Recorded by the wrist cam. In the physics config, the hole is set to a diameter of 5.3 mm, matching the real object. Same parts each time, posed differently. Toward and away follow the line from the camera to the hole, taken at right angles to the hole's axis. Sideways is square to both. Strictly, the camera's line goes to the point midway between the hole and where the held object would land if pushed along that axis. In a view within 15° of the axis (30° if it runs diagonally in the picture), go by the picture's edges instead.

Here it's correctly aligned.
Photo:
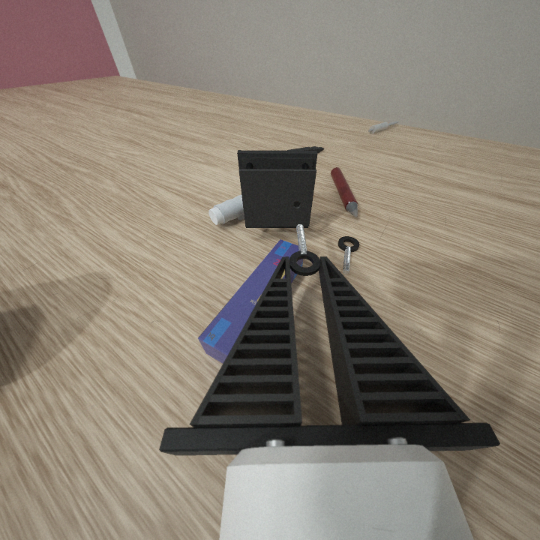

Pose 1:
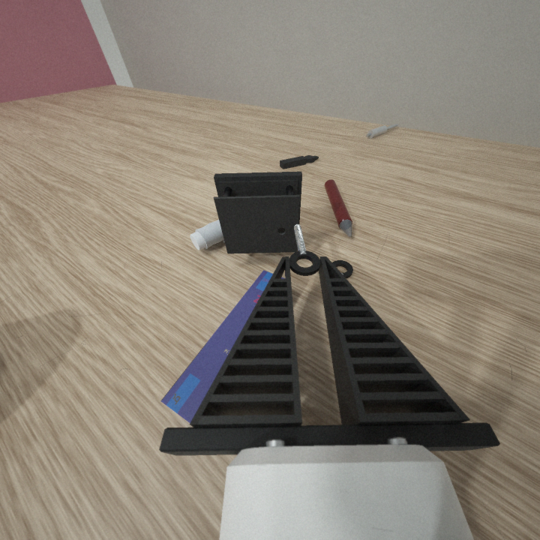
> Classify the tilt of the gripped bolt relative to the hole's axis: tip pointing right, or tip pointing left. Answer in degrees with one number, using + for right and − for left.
-3
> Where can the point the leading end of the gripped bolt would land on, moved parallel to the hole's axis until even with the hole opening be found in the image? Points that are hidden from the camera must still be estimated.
(297, 226)

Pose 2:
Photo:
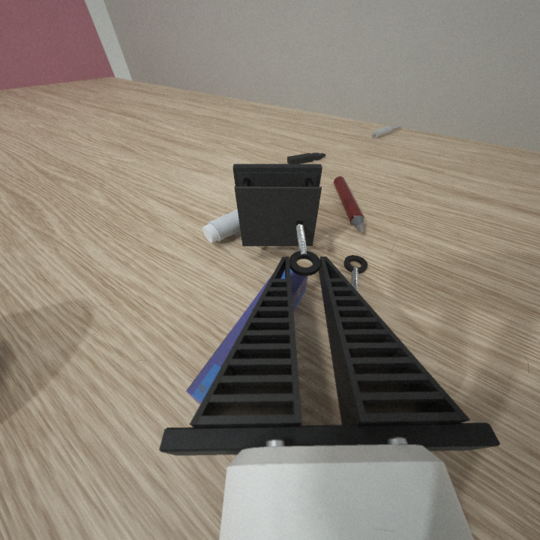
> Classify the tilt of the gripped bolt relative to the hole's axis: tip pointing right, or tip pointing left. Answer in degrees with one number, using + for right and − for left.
0
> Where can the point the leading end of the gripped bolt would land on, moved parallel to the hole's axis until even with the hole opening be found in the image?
(299, 223)

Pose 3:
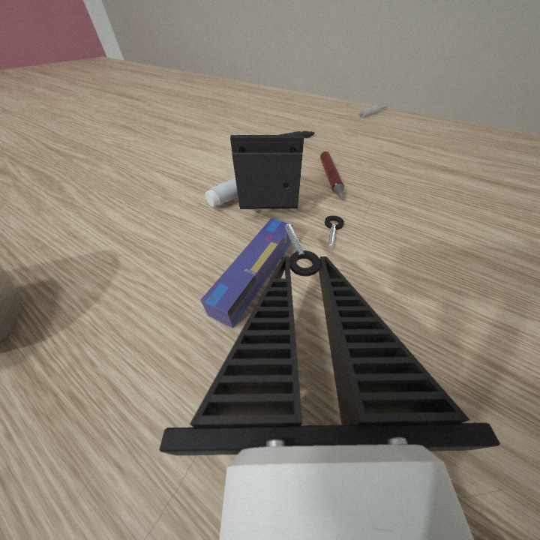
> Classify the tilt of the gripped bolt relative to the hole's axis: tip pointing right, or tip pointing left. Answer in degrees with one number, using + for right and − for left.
-12
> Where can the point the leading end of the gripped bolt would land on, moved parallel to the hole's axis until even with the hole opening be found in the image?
(284, 183)

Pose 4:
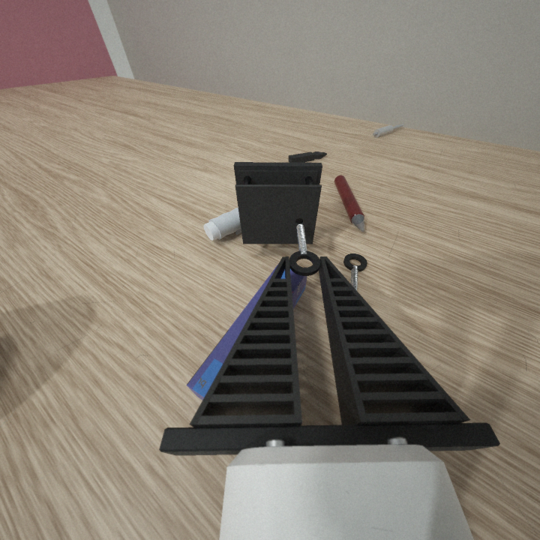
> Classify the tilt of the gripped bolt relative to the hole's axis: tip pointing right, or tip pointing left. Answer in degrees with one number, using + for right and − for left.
0
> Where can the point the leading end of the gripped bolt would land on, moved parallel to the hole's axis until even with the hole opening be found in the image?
(299, 221)

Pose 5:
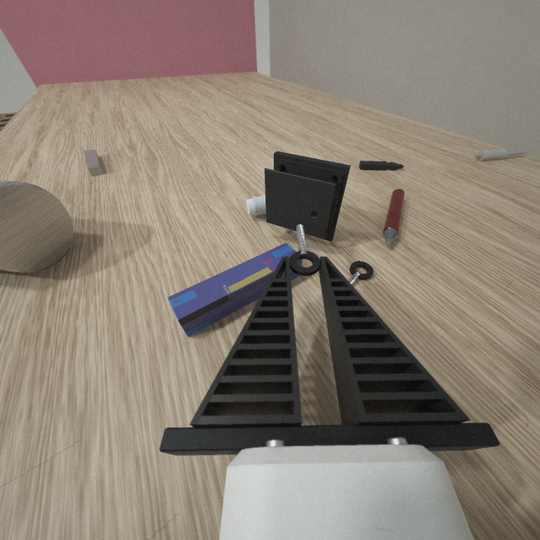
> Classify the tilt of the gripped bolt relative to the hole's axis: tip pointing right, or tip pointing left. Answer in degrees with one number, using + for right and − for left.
-24
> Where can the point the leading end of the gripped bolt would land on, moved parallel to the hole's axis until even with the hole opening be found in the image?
(312, 209)

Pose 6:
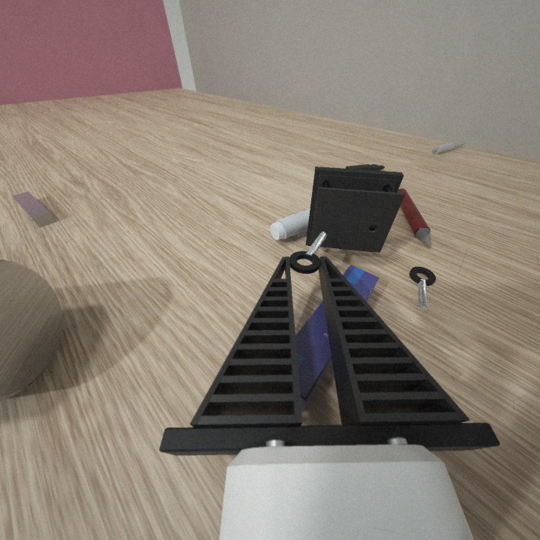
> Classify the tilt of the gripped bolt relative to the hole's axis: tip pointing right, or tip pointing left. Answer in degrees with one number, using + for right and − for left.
+17
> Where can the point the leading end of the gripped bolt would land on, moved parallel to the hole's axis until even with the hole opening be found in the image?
(323, 226)

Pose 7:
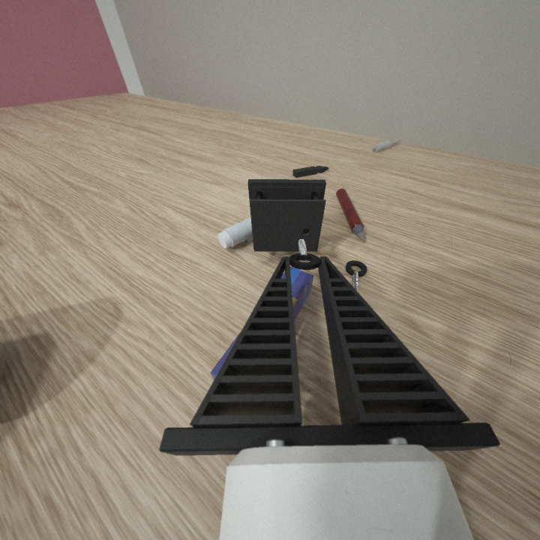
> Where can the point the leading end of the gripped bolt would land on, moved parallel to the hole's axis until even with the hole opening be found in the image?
(299, 228)
